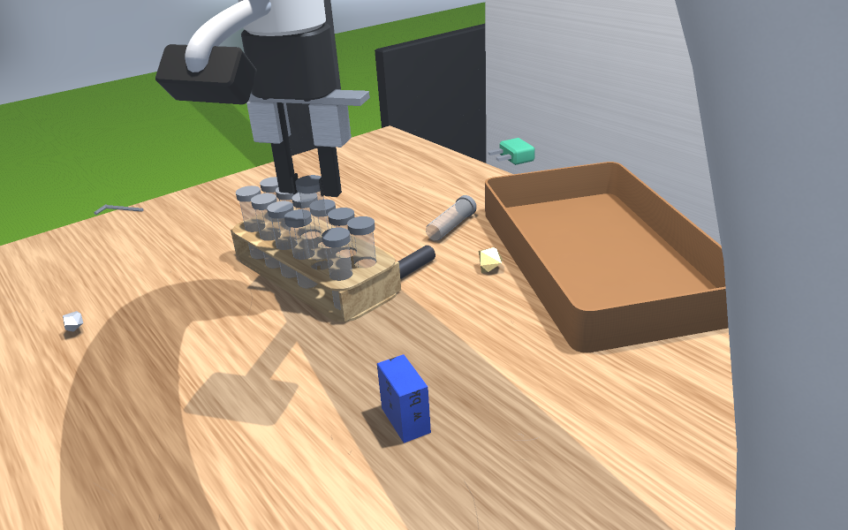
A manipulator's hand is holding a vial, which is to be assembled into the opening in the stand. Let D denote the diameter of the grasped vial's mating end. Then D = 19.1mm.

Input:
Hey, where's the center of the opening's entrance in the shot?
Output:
(322, 264)
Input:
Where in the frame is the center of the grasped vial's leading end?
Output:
(320, 254)
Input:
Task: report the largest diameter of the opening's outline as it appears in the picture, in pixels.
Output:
23 px
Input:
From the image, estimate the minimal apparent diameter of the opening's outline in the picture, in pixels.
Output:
11 px
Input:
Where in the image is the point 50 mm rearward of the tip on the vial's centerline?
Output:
(312, 202)
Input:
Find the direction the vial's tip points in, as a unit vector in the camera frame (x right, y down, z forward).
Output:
[0.05, 0.86, 0.51]
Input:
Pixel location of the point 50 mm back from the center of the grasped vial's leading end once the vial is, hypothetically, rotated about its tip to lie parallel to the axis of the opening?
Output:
(312, 202)
